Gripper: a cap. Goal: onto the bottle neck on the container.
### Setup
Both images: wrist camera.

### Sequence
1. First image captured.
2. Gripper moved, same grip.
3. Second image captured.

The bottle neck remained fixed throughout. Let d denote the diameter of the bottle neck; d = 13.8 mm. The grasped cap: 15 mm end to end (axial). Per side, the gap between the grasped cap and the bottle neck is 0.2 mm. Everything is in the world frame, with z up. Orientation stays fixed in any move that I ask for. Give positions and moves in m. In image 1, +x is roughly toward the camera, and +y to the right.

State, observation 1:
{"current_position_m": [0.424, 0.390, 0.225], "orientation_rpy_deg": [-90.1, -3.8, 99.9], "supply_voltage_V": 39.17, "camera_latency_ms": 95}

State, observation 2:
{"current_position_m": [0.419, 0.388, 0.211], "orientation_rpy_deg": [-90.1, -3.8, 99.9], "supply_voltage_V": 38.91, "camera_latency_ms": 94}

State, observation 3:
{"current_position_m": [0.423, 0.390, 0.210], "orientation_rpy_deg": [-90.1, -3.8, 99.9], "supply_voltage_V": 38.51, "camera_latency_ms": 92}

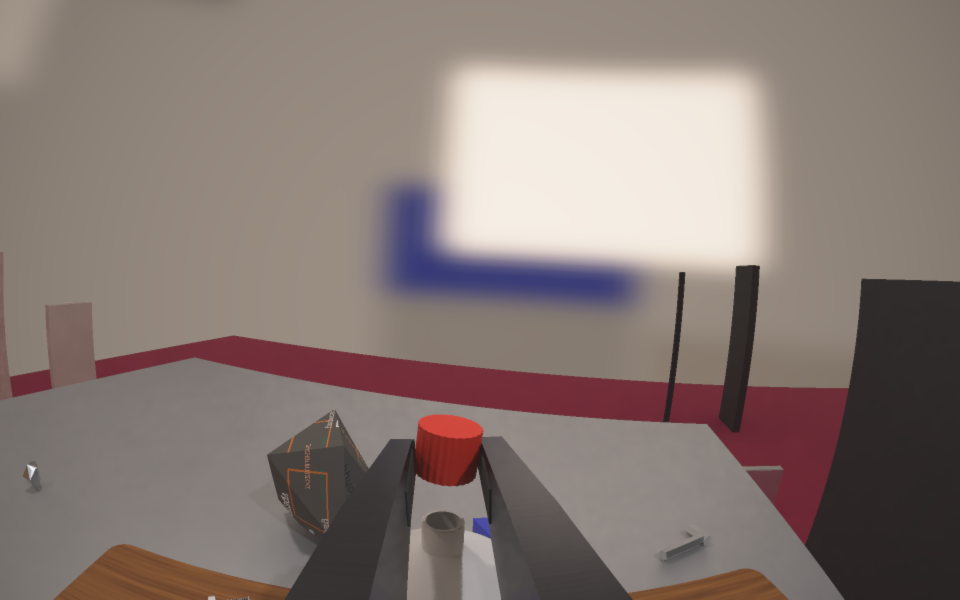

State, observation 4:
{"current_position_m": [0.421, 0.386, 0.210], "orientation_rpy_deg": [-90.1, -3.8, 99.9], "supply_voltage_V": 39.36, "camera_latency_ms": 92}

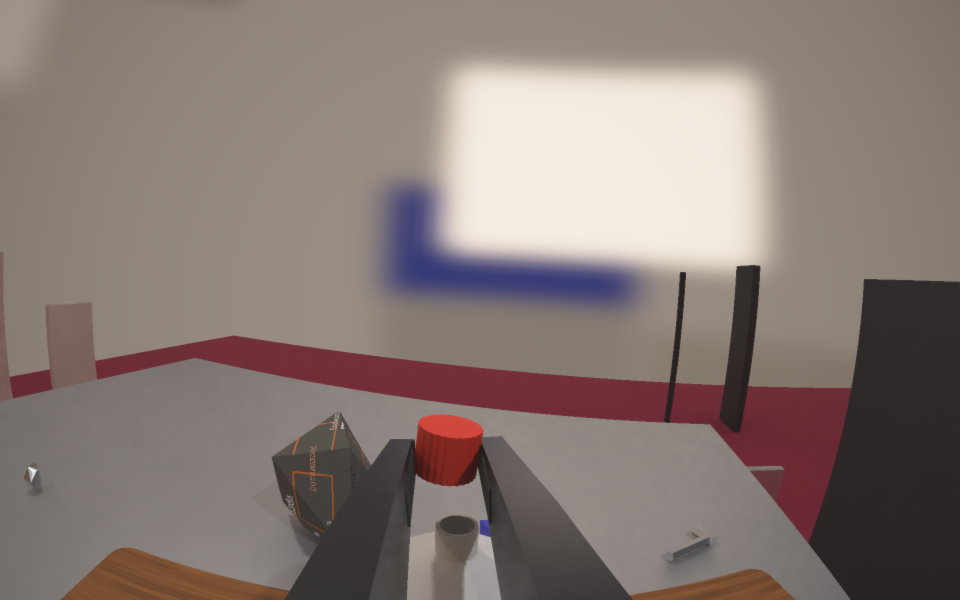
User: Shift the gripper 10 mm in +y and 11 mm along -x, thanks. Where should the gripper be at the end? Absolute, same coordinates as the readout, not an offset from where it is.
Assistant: [0.410, 0.396, 0.210]
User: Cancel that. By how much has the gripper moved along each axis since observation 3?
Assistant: [-0.002, -0.004, 0.000]
